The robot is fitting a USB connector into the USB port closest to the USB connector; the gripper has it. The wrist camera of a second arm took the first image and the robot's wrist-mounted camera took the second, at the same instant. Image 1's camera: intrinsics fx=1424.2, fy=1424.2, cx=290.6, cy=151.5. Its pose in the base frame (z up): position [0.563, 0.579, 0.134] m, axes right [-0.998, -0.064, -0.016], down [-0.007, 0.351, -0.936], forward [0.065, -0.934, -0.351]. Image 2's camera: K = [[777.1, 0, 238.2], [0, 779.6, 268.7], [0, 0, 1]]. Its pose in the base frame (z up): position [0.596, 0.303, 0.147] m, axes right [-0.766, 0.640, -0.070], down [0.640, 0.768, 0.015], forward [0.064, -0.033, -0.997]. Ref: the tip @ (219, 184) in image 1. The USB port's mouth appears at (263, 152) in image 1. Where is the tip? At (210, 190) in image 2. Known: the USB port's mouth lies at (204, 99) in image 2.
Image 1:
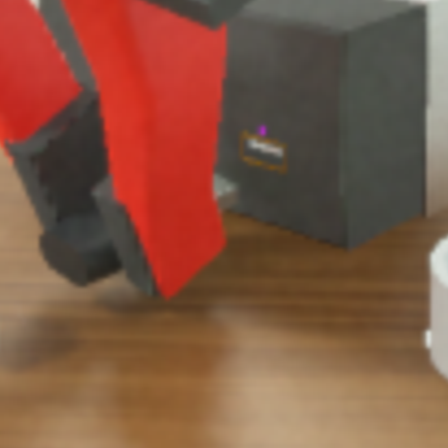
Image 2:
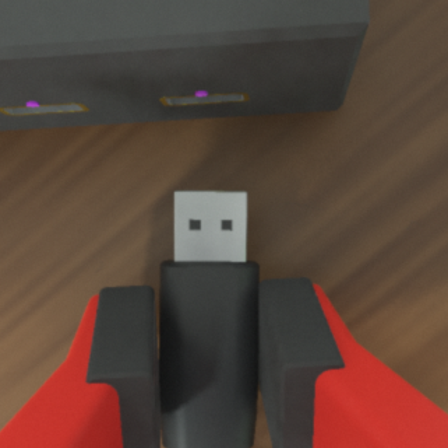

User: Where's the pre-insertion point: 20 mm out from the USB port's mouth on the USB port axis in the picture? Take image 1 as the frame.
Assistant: (203, 177)
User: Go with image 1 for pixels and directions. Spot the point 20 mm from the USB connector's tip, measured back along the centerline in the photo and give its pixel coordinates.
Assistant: (151, 216)
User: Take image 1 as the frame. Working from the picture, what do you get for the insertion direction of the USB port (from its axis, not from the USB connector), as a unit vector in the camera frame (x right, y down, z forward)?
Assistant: [0.65, -0.28, 0.70]
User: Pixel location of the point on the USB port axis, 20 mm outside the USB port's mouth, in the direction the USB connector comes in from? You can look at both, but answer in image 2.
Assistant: (210, 221)
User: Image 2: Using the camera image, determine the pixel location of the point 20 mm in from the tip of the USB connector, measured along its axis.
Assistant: (209, 308)
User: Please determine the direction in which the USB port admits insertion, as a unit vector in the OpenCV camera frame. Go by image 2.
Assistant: [-0.05, -1.00, -0.01]
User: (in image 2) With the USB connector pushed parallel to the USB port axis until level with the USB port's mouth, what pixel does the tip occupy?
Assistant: (206, 103)
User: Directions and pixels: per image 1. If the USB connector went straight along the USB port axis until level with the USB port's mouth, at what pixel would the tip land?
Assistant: (263, 165)
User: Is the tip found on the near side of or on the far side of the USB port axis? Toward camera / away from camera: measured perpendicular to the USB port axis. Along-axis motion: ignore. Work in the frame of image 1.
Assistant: far side
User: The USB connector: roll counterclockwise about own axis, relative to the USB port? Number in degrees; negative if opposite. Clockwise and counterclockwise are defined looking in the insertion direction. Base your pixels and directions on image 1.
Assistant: -9
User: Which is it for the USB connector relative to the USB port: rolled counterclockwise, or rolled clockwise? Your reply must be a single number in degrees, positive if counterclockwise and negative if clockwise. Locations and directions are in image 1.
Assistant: -9
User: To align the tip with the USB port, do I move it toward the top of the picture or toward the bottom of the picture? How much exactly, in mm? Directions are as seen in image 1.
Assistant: 2.8 mm up
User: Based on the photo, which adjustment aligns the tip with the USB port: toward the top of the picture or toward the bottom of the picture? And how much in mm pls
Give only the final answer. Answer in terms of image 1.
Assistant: 2.8 mm up
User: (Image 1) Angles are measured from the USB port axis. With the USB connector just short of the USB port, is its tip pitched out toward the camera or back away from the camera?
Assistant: Out toward the camera
